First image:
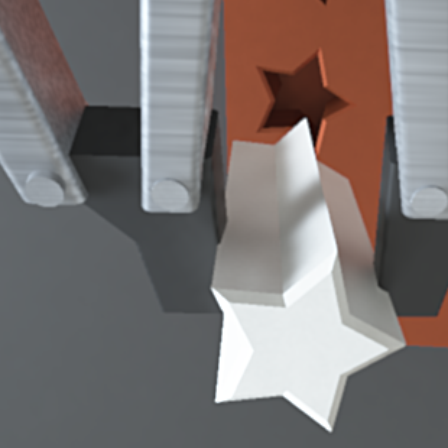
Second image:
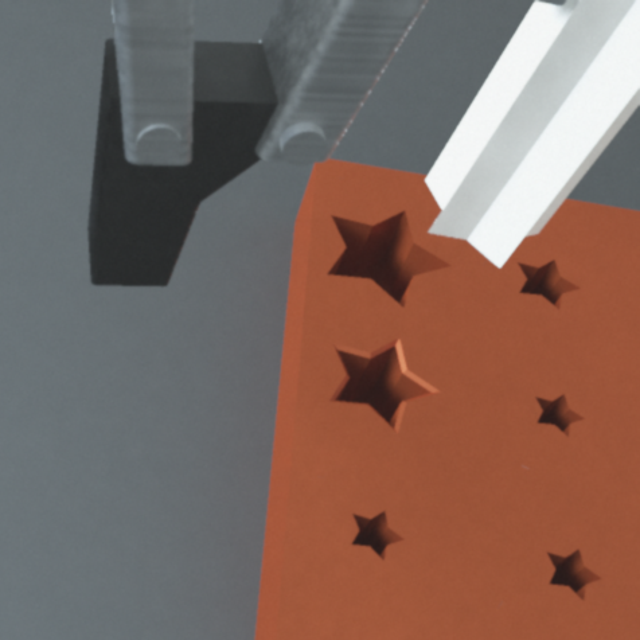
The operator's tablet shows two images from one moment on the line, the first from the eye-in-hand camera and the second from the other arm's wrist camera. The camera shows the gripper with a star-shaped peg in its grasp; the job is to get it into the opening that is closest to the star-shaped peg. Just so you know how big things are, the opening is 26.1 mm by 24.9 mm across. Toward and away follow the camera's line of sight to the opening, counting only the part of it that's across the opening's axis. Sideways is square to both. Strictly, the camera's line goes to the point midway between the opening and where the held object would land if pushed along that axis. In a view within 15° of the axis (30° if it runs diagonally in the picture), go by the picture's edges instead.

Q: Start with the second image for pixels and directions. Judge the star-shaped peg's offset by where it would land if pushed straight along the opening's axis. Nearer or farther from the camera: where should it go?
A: farther

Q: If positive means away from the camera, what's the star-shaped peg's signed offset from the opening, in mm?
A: -1 mm

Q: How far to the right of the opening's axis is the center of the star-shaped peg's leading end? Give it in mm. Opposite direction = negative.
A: +2

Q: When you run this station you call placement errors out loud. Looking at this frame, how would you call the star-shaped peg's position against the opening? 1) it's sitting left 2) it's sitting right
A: 2

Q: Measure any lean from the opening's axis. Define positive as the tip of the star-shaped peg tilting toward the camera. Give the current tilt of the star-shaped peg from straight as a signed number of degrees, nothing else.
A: 5

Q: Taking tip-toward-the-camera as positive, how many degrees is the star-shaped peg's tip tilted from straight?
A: 5 degrees

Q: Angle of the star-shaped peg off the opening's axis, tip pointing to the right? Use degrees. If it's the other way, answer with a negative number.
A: -5
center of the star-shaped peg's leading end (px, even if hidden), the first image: (285, 177)
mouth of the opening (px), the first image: (301, 102)
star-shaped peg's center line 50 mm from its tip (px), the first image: (293, 258)
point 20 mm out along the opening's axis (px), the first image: (295, 120)
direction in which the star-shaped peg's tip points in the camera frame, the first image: [-0.11, -0.44, 0.89]
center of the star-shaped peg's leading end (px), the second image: (473, 222)
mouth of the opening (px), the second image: (379, 380)
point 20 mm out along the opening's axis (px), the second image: (402, 337)
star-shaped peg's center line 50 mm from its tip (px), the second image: (611, 24)
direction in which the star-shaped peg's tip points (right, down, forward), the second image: [-0.16, 0.59, 0.79]
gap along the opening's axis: 65 mm
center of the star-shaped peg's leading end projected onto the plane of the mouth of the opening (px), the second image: (384, 385)
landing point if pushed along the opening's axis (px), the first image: (306, 107)

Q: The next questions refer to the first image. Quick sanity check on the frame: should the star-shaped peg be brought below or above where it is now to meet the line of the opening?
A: Above

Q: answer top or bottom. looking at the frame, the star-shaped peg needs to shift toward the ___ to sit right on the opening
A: top
